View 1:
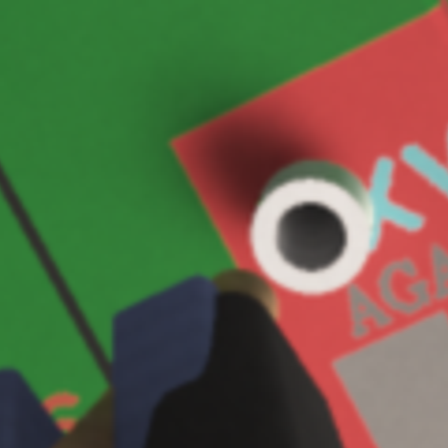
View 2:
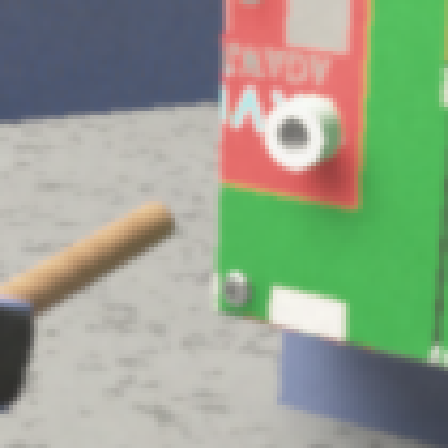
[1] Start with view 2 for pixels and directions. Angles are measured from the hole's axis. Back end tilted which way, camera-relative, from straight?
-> Away from the camera.
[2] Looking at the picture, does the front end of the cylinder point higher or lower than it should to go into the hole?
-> higher
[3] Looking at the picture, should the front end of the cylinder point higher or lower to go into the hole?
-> lower
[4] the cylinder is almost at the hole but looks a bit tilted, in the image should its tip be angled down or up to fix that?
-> its tip should be angled down.
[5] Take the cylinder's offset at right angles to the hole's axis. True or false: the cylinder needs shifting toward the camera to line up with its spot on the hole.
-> True
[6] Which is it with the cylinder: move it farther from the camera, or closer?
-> Move it closer to the camera, 2.6 mm.
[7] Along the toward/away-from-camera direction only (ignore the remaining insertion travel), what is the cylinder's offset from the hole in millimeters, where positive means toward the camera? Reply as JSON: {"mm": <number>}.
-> {"mm": -2.6}
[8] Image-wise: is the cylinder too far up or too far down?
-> Too far down
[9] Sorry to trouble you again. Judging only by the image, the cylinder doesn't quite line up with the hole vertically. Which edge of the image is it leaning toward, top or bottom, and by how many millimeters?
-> Bottom, 5.1 mm
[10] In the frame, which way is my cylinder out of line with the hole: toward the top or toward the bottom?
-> bottom
